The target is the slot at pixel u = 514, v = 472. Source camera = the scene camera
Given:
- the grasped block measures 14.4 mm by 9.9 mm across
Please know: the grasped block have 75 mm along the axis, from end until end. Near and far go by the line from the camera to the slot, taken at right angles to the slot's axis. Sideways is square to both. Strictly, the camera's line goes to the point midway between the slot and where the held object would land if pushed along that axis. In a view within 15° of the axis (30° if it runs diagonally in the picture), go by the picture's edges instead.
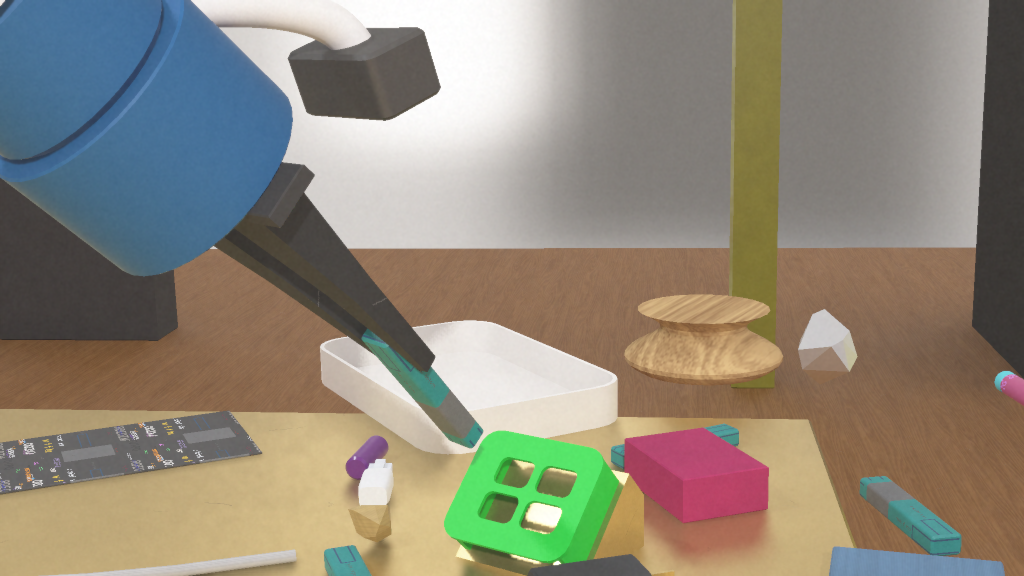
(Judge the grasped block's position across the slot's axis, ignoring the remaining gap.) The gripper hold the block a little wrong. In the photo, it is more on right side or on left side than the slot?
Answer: Left side
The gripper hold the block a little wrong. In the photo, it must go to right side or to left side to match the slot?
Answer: Right side
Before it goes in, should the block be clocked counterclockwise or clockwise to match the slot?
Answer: counterclockwise
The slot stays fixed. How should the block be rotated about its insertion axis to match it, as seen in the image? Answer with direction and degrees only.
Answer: counterclockwise 8 degrees
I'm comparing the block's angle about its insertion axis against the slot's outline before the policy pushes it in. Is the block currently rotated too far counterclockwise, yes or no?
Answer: No.
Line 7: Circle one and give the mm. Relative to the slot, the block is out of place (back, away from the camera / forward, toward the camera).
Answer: Forward, toward the camera, 3.5 mm
